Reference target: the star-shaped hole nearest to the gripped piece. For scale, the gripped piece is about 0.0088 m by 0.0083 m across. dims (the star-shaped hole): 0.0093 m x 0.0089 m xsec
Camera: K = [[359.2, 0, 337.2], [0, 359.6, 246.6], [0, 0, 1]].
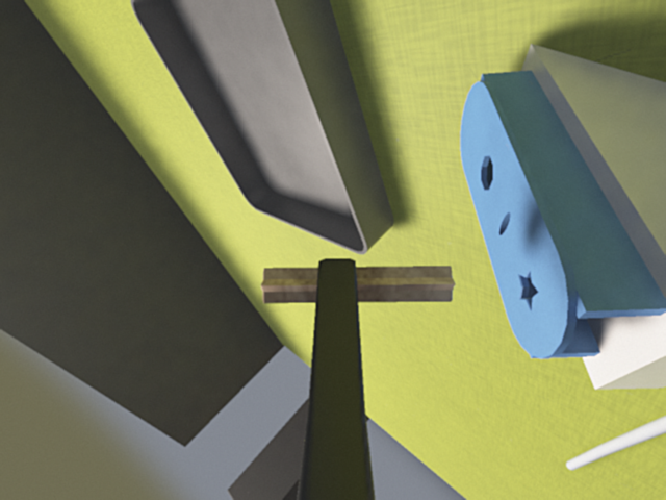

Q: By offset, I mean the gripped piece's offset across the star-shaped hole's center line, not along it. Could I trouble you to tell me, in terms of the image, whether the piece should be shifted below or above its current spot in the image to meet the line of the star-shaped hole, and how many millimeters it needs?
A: Below, 2.0 mm
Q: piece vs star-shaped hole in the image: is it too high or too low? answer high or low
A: high
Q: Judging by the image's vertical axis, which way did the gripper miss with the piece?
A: Up
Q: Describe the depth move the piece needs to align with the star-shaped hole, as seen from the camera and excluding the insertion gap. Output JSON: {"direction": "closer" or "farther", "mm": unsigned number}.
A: {"direction": "closer", "mm": 2.6}
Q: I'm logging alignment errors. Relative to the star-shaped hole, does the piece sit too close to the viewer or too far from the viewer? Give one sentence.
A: It sits too far from the viewer.
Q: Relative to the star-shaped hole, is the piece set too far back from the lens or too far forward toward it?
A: Too far back from the lens, 2.6 mm.
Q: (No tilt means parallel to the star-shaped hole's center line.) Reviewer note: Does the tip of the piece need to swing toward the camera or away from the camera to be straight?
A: The tip needs to swing 2° toward the camera.
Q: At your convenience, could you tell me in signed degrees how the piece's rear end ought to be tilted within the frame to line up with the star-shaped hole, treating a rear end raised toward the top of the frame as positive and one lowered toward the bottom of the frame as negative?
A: -2°
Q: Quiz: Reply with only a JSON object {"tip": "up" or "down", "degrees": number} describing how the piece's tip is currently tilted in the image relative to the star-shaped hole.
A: {"tip": "down", "degrees": 2}
